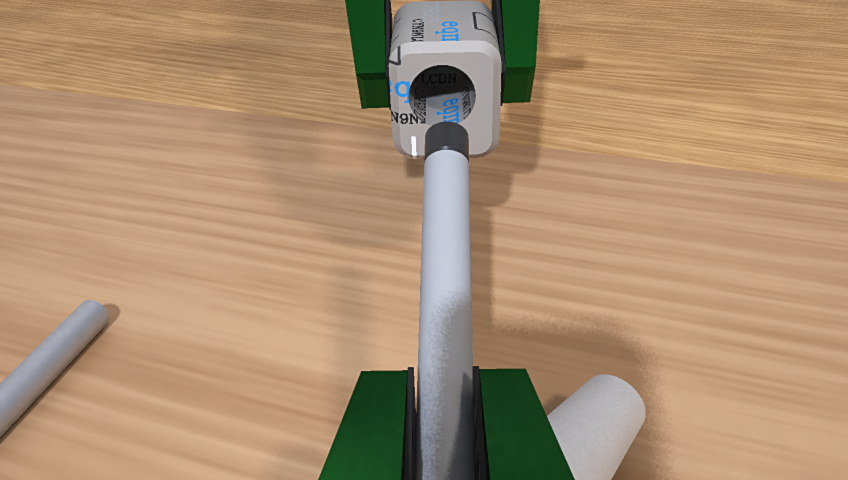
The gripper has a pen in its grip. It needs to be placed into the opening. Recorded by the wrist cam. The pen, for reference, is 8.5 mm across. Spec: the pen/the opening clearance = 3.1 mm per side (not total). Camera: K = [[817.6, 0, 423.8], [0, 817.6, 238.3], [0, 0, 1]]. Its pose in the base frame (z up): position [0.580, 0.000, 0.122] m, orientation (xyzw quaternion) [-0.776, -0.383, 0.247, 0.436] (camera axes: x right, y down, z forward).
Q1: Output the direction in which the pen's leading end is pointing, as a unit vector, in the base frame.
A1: [-0.74, 0.58, 0.34]
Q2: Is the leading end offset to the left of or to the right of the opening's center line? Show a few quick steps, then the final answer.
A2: Leading end at (446, 134), opening at (442, 96)
Gap along the axis ≈ 21.7 mm
Pushed straight in, it lands at (445, 89)
Its miss has a component of 3.3 px to the right
Scale that way ≈ 4.6 px/mm
Offset = 3.3 / 4.6 = 0.7 mm
Answer: right
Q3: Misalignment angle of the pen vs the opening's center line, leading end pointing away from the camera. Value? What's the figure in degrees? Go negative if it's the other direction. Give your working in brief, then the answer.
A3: If it were straight, the pen would be seen about 26° from end-on
It's seen about 43° from end-on
Its rear end leans 43 - 26 = 17° further from the camera, so its leading end points nearer to the camera
Answer: -17
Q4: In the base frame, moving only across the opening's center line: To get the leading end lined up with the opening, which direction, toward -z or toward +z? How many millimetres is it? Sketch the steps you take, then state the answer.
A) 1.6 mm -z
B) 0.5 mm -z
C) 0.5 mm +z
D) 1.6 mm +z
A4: Move to the right ≈ -0.7 mm, along [0.59, 0.81, -0.01]
Move further from the camera ≈ 1.6 mm, along [-0.06, 0.03, -1.00]
z: -0.7 × -0.01 + 1.6 × -1.0 = -1.6 mm
Answer: A
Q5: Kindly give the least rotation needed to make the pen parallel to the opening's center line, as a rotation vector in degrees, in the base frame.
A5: [-10, -13, 2]
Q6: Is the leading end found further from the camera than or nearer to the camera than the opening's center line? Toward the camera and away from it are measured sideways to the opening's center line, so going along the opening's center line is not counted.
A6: nearer
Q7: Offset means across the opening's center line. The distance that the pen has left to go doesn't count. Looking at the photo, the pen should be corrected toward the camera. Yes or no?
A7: No
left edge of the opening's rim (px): (408, 98)
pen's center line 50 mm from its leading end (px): (445, 354)
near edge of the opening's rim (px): (441, 64)
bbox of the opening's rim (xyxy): [408, 65, 475, 127]
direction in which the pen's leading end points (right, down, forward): [0.02, -0.77, 0.64]
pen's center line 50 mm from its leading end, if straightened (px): (452, 289)
